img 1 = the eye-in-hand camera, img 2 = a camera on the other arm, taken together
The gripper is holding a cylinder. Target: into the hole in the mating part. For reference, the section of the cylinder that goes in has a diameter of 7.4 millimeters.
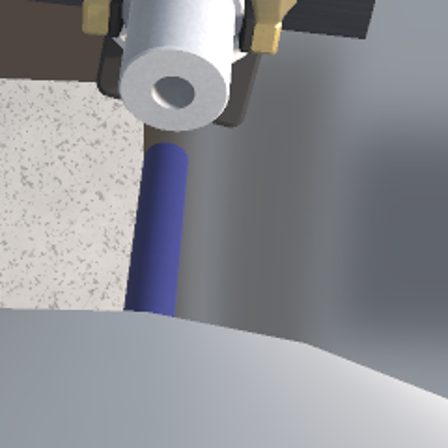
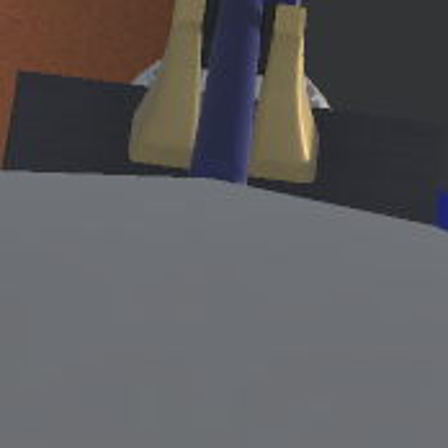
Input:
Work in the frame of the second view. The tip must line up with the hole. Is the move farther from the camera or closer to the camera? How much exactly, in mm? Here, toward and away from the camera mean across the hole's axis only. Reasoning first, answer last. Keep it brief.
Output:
Tip at (216,190), hole at (206,259)
Gap along the axis ≈ 17.1 mm
Pushed straight in, it lands at (204,284)
Its miss has a component of 25.7 px farther from the camera
Scale that way ≈ 6.95 px/mm
Offset = 25.7 / 6.95 = 3.7 mm
Answer: Closer, 3.7 mm
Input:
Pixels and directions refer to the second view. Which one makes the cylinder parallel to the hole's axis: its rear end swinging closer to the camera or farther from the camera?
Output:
Closer
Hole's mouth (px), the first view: (173,93)
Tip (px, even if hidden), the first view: (166,155)
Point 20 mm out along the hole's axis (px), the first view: (162,184)
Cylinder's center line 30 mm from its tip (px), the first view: (150,302)
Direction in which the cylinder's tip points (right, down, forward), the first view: [0.09, -0.86, 0.50]
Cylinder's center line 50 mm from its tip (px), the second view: (236,37)
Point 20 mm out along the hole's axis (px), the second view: (220,151)
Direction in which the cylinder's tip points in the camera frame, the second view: [-0.09, 0.57, -0.81]
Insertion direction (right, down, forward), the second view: [-0.10, 0.67, -0.73]
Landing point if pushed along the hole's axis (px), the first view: (175,77)
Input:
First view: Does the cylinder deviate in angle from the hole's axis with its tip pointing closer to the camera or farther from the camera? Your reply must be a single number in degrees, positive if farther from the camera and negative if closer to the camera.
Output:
7
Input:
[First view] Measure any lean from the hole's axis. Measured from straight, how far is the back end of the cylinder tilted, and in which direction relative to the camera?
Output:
7°, toward the camera
